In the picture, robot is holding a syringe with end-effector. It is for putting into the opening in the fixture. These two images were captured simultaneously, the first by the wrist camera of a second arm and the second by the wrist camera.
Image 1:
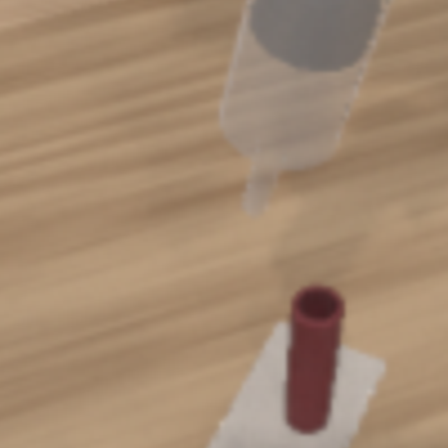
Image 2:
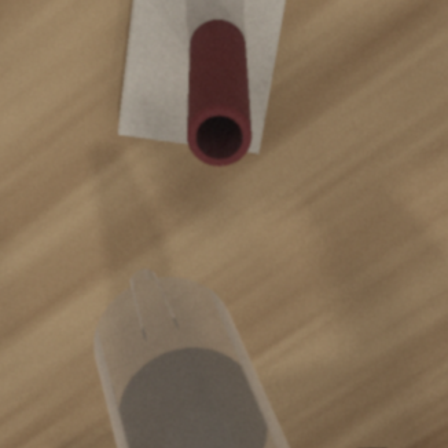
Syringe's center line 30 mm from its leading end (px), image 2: (183, 397)
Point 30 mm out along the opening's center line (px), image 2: (221, 236)
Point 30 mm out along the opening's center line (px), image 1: (330, 182)
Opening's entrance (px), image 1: (318, 304)

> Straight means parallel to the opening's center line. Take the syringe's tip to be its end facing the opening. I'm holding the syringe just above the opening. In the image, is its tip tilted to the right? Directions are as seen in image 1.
No

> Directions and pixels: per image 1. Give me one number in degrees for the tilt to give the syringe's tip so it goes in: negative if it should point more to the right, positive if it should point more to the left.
-11°
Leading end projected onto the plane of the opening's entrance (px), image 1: (251, 322)

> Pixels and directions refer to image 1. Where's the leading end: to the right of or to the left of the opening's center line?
Left

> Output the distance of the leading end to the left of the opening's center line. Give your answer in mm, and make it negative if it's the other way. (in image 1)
11.2
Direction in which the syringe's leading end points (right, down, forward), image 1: [-0.19, 0.53, 0.83]

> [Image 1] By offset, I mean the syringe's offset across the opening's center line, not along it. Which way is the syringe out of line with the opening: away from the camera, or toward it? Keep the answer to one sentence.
It is out of line toward the camera.
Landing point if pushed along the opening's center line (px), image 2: (151, 182)
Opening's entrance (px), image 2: (219, 137)
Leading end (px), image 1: (253, 208)
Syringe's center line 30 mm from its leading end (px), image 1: (303, 46)

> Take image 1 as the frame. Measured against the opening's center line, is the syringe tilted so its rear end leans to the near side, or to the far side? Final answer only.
Far side
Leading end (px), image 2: (143, 281)

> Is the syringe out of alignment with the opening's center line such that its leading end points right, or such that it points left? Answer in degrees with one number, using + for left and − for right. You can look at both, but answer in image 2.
10

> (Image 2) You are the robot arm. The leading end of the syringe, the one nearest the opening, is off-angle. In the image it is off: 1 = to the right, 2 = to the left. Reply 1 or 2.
2
